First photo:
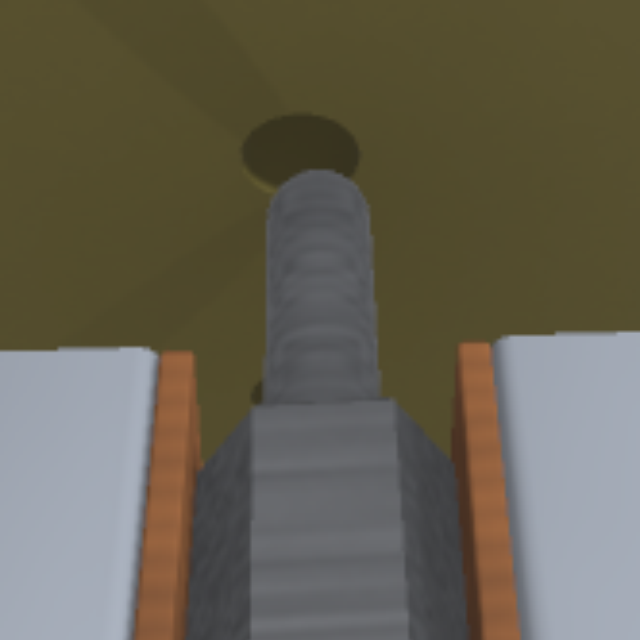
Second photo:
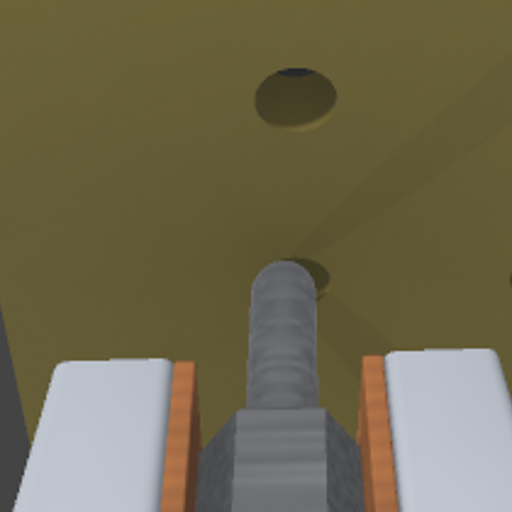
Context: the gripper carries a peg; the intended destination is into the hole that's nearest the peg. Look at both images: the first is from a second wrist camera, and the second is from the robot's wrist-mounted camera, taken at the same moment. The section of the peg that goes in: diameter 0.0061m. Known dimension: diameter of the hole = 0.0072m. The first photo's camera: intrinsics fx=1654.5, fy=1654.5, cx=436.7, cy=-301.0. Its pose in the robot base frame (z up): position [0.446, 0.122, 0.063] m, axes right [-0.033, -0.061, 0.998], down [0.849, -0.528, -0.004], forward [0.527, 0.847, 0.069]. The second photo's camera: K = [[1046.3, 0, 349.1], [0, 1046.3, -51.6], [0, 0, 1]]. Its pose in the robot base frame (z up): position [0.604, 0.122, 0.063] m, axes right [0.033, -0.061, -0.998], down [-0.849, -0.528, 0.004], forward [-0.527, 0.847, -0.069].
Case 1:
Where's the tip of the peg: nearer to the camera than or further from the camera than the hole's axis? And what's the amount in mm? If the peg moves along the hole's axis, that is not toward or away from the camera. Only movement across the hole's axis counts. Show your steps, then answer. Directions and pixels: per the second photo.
The second photo: tip at [284, 269], hole at [294, 283]
The first photo: tip at [317, 183], hole at [299, 157]
Let g be the gap along the axis, d the offset away from the second photo's camera, and s the offset to the right in the second photo
s ≈ -1.0 mm
In the second photo it looks -1.3 mm out along the axis: 0.76 g + 0.65 d = -1.3
In the first photo it looks 1.6 mm out along the axis: 0.73 g - 0.68 d + 0.02 s = 1.6
Solving: g = 0.2 mm, d = -2.2 mm
=> nearer, 2.2 mm
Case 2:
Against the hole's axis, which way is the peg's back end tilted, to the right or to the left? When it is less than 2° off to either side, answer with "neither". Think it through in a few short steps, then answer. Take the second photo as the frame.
Tip at [284, 269]
20 mm back along its center line: [281, 464]
If it were straight, that would be at [285, 464]
The difference has a component of 4.7 px to the left
At about 12.41 px/mm, that's 4.7 / 12.41 = 0.4 mm
Its back end leans asin(0.4 / 20) = 1° that way, so its tip points to the right
=> neither
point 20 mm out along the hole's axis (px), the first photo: [296, 463]
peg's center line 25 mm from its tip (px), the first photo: [327, 588]
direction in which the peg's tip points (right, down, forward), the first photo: [-0.08, -0.53, 0.84]
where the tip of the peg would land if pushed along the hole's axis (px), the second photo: [284, 268]
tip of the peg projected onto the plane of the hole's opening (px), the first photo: [317, 181]
